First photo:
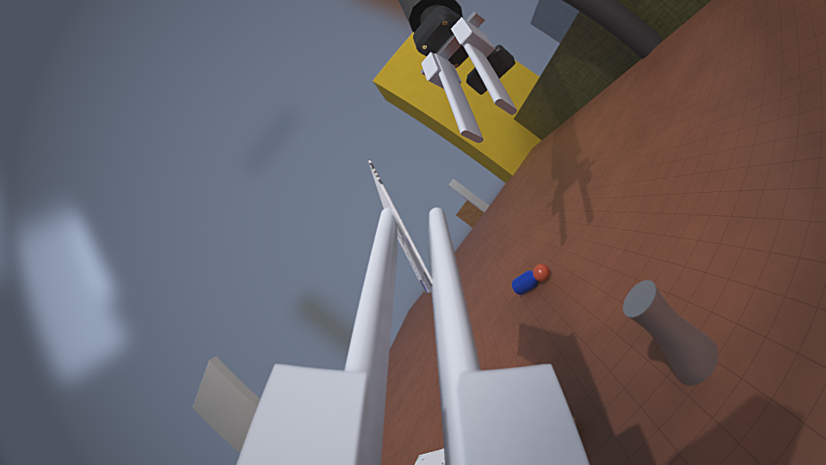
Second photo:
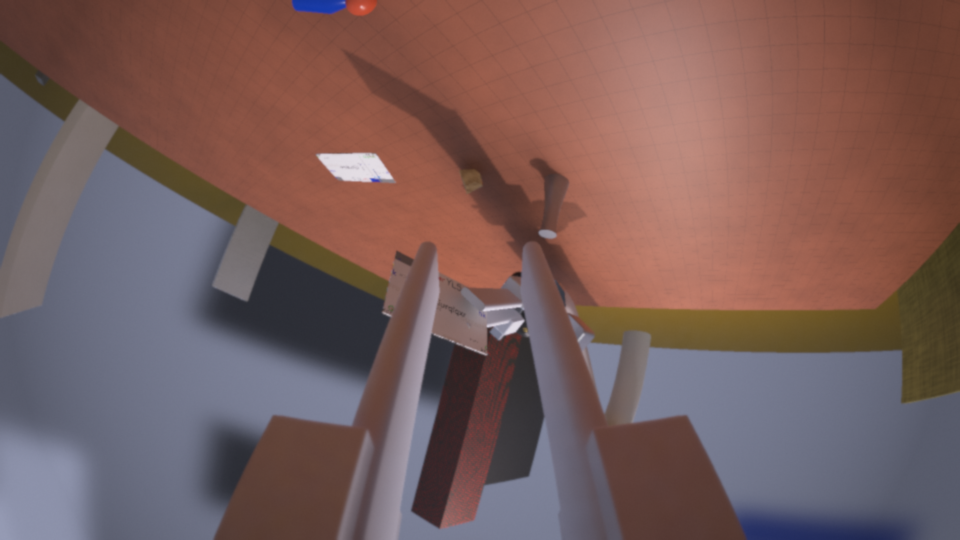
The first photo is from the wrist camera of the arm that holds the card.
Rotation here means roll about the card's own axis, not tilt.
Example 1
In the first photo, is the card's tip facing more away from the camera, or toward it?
away
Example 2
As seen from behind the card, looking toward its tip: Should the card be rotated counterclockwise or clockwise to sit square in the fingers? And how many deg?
clockwise, 27°
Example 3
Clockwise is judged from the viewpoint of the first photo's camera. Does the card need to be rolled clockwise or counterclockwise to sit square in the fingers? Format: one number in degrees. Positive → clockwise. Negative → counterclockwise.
27
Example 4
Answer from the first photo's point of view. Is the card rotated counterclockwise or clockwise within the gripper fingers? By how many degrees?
counterclockwise, 27°
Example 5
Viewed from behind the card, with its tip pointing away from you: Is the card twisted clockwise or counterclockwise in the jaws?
counterclockwise
